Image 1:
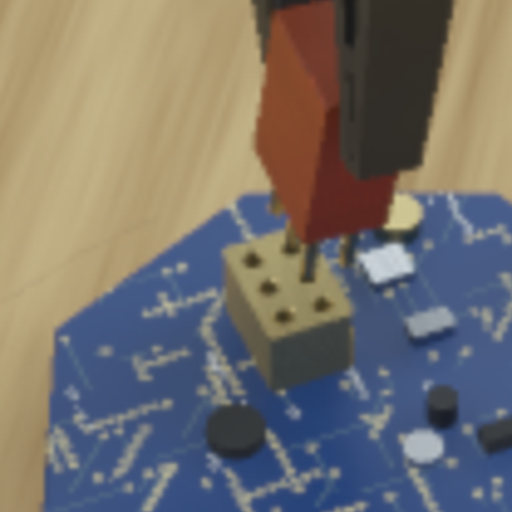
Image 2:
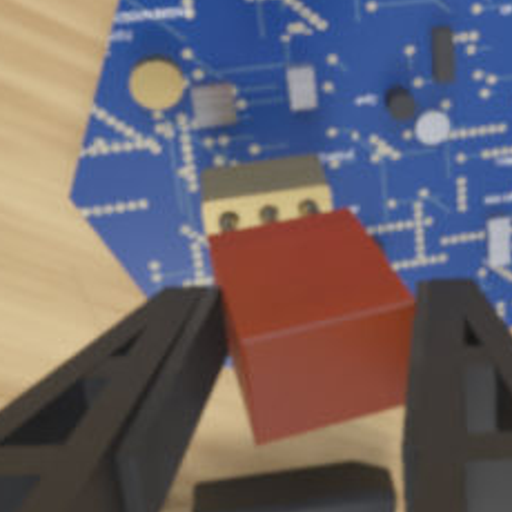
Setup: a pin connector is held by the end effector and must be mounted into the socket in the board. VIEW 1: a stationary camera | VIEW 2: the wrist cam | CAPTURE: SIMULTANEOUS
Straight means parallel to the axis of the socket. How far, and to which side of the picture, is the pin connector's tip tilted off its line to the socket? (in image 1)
7° to the left

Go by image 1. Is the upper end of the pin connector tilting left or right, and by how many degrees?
Right, 7 degrees

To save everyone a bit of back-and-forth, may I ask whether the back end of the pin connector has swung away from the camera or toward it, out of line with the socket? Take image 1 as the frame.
Toward

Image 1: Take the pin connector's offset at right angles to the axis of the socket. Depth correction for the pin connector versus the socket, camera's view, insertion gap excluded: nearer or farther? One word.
nearer

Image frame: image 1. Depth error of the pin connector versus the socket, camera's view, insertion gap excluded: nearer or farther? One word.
farther

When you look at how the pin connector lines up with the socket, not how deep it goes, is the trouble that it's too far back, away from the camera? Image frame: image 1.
Yes

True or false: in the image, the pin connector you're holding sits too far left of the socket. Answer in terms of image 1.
False
